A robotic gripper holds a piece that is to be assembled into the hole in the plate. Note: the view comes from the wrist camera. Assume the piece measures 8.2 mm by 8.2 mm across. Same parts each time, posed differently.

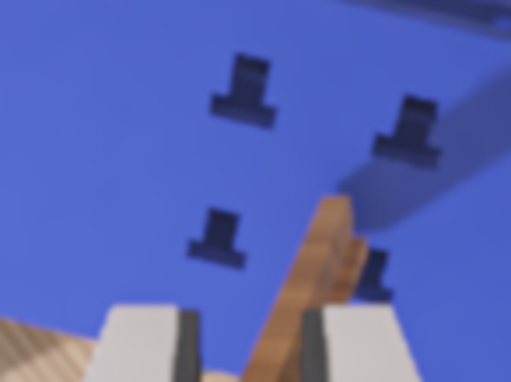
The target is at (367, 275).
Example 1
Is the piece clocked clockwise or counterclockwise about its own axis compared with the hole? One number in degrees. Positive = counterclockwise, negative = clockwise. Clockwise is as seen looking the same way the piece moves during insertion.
17
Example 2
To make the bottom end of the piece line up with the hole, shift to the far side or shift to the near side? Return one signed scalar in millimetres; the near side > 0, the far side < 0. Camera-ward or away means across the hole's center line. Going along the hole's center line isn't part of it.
-8.9
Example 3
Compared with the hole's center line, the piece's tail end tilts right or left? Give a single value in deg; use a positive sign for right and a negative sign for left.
-4
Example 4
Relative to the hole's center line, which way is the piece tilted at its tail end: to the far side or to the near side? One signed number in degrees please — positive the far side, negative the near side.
-4

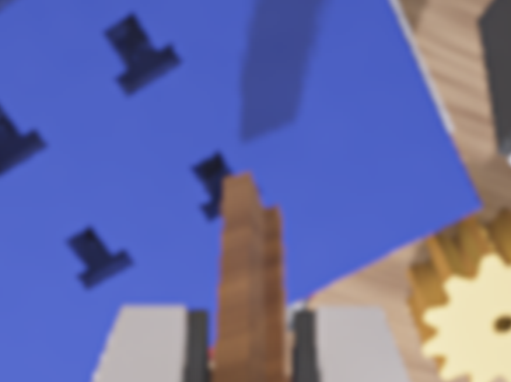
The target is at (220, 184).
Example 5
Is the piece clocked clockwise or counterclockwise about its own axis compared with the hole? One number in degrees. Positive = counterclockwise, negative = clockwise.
-10
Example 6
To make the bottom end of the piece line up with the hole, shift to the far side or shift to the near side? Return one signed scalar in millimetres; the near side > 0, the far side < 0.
-1.7
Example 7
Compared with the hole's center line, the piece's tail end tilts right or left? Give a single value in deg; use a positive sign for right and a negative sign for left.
-5
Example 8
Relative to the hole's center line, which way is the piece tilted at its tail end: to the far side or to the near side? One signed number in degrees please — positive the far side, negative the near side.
-2

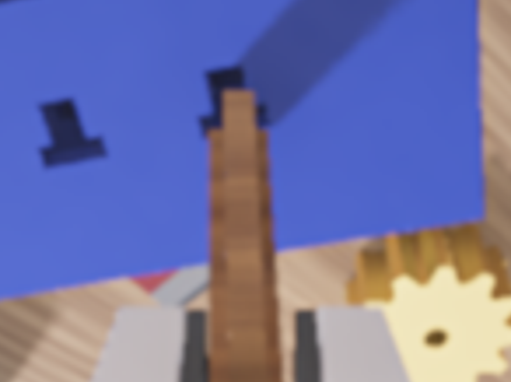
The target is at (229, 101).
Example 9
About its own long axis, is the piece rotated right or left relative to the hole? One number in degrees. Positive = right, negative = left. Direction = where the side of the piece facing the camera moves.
11
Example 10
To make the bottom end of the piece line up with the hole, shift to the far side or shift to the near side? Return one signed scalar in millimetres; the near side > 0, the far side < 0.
1.0
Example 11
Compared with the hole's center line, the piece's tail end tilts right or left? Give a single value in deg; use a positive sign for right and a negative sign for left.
2
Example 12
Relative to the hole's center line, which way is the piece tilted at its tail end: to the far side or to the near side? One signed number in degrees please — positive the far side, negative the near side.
10

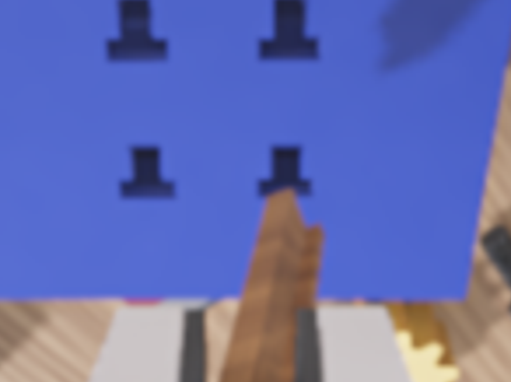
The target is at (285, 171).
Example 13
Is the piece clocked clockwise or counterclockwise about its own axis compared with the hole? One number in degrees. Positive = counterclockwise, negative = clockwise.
22
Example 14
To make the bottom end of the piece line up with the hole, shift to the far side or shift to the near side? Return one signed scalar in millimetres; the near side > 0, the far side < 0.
-4.7
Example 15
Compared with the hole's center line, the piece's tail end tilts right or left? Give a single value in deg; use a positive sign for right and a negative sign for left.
-6
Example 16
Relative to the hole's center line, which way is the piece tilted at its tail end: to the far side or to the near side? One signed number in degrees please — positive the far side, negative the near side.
-7

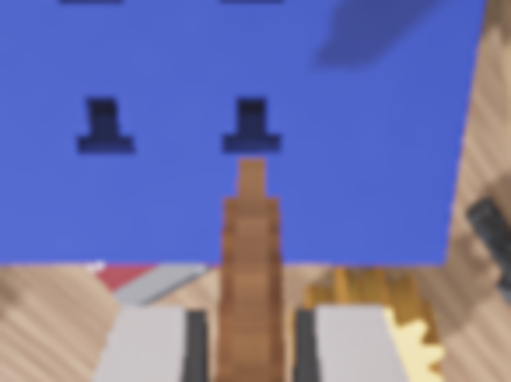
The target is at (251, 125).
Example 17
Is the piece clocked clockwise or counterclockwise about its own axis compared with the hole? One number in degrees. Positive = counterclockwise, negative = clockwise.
0
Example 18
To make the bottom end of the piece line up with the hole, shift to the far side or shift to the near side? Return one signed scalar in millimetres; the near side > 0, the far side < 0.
0.0
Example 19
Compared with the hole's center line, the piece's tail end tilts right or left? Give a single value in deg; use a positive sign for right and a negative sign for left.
0
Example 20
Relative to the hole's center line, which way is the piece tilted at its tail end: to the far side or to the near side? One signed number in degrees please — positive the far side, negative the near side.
0

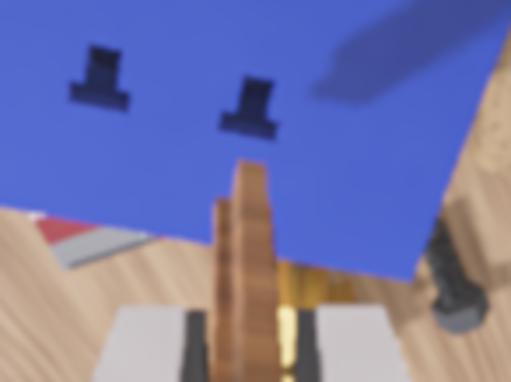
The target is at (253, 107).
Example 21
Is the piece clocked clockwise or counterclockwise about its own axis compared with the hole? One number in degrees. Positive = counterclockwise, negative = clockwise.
0
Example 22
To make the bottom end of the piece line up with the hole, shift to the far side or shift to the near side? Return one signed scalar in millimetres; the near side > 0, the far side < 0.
4.1
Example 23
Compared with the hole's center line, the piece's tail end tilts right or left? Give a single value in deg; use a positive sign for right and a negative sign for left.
2
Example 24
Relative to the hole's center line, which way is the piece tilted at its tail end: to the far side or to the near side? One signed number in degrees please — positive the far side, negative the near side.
-2

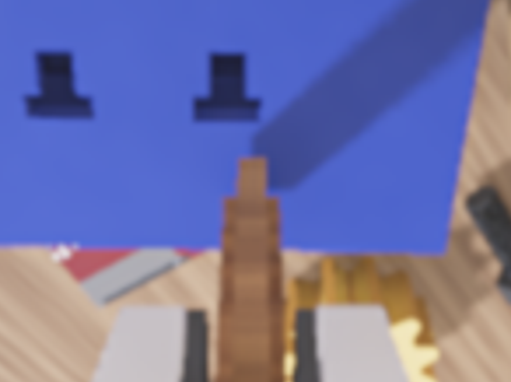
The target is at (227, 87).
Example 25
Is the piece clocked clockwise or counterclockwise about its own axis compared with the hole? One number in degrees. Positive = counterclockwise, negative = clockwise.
1
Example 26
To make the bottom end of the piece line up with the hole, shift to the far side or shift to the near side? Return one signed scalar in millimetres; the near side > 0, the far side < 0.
12.7
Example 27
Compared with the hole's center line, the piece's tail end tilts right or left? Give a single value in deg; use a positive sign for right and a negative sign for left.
0
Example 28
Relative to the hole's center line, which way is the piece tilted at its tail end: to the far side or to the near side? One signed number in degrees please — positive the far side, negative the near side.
0

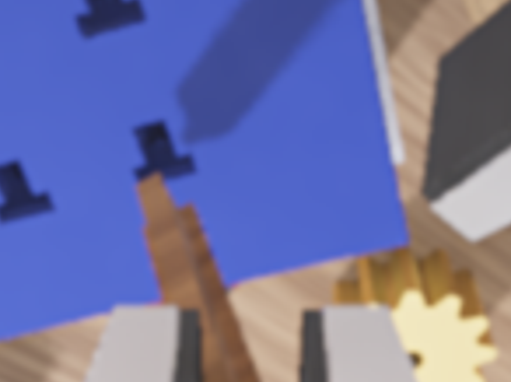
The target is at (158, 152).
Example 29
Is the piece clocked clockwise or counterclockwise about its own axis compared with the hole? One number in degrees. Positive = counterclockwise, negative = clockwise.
8
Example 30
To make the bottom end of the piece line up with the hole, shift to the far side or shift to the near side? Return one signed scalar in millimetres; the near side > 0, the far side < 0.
2.6
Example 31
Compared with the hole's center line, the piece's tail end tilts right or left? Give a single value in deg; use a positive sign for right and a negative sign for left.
12
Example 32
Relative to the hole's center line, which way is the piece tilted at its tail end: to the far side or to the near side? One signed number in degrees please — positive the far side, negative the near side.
-5
